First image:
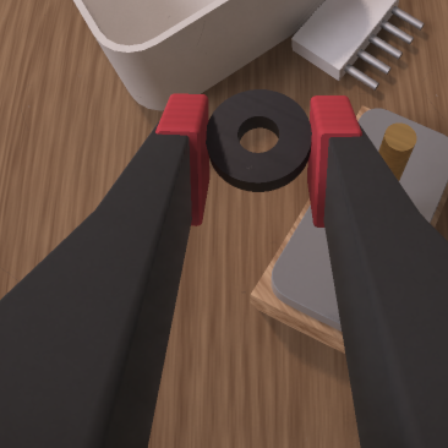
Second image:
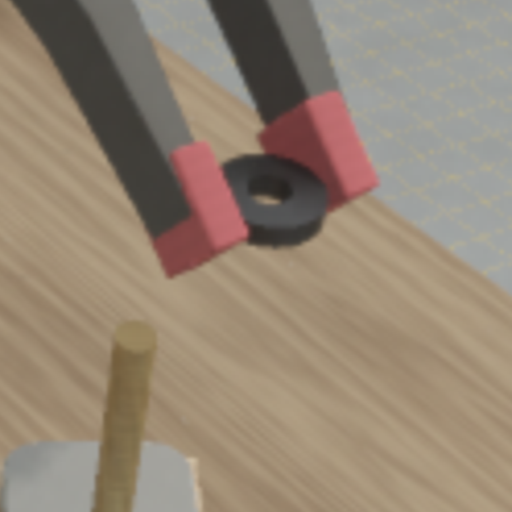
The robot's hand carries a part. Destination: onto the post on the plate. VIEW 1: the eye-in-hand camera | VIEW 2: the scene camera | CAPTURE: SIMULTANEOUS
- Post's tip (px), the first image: (400, 136)
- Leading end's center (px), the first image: (259, 145)
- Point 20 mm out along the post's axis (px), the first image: (421, 80)
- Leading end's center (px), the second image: (266, 212)
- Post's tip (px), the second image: (136, 335)
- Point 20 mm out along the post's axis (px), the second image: (148, 243)
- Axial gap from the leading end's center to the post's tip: 8.1 mm
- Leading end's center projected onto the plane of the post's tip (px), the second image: (259, 248)
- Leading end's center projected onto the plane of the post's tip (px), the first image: (258, 165)
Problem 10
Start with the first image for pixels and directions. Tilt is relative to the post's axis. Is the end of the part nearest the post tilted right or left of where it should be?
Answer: right
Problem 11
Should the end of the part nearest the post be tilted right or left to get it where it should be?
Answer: left
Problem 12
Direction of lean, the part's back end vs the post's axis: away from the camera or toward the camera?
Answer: Toward
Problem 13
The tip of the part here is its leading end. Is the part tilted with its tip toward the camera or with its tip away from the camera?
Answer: It's tilted 4° with its tip away from the camera.
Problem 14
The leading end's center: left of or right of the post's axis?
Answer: Left
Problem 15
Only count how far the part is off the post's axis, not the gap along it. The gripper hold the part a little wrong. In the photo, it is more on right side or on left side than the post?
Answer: Left side
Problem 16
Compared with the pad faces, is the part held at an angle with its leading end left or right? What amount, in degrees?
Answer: Right, 3 degrees
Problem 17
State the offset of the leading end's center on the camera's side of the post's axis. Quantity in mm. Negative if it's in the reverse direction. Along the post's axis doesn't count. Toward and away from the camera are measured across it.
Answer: 13.7
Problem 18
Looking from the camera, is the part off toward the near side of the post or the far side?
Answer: Near side
